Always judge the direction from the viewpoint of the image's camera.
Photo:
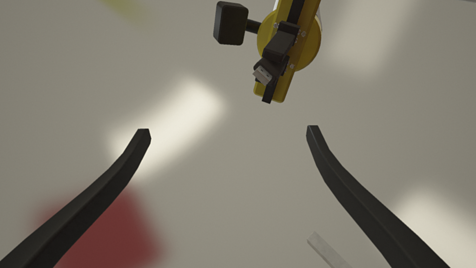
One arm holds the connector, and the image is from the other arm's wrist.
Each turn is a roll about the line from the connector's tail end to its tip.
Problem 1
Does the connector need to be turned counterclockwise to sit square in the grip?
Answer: Yes

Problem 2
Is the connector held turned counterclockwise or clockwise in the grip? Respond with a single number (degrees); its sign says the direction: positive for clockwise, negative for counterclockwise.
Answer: +25
